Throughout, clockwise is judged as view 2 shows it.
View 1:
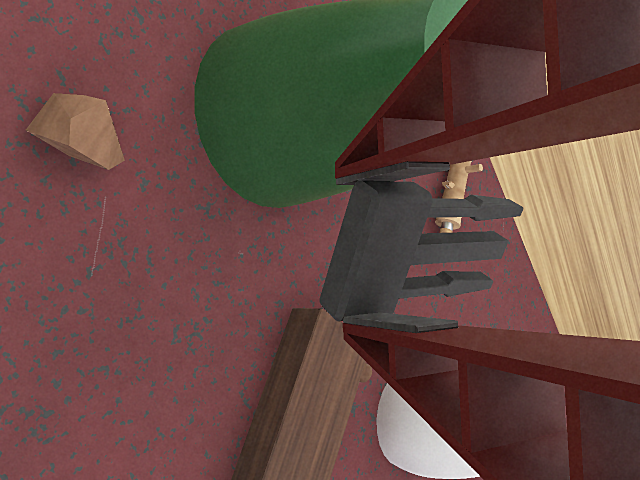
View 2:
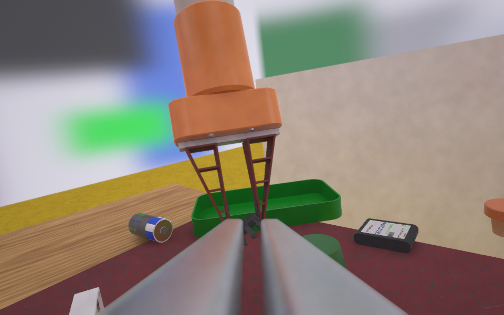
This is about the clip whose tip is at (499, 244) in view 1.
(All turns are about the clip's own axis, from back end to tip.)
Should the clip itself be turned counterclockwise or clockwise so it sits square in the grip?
Clockwise
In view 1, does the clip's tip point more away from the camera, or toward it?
Away
